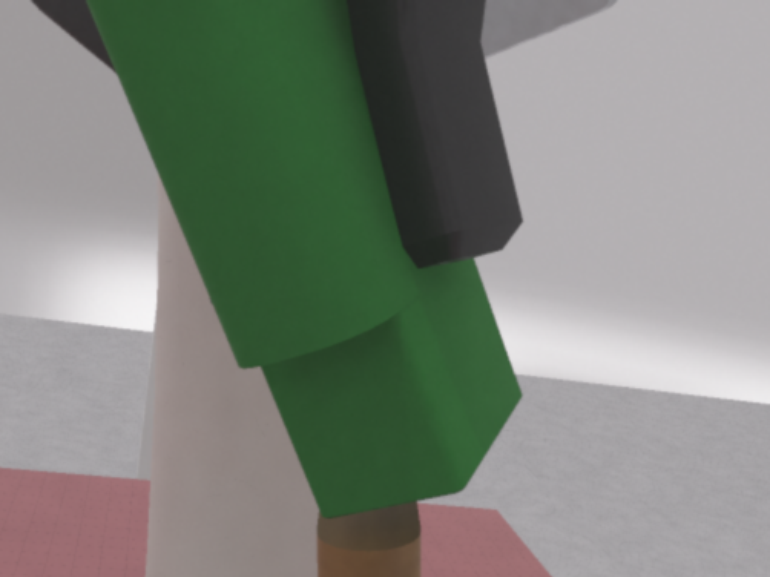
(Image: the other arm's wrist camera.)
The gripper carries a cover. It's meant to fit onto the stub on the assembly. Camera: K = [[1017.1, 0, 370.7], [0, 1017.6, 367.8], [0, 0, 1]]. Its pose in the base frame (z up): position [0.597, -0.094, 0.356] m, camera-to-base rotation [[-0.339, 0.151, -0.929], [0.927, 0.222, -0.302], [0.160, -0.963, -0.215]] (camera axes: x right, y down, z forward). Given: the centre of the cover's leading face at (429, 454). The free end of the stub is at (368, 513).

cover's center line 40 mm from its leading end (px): (271, 39)
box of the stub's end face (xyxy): [316, 482, 420, 550]
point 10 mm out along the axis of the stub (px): (367, 411)
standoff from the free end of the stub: 5 mm
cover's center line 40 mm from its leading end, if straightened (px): (430, 8)
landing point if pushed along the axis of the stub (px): (429, 508)
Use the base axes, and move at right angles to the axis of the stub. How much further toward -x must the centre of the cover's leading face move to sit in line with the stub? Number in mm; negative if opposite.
-3
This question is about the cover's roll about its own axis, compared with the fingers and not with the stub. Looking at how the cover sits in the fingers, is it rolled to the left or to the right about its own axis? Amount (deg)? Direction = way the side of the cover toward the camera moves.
right, 12°
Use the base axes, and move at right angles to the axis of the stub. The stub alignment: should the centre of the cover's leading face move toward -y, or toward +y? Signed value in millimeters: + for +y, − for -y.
-5
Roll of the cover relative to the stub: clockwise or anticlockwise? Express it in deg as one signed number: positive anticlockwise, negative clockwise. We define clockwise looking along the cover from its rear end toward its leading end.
-23
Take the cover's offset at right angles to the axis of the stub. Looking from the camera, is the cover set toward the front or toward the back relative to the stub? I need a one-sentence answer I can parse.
It is set toward the back.
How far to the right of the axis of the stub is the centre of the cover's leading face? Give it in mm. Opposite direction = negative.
+6
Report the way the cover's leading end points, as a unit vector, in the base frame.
[-0.17, 0.47, -0.87]
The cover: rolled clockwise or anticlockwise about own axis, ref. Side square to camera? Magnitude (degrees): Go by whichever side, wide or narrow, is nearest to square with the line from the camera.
clockwise, 26°
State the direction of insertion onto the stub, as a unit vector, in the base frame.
[-0.06, 0.16, -0.99]
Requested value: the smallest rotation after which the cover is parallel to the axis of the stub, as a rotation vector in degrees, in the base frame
[-19, -7, 0]
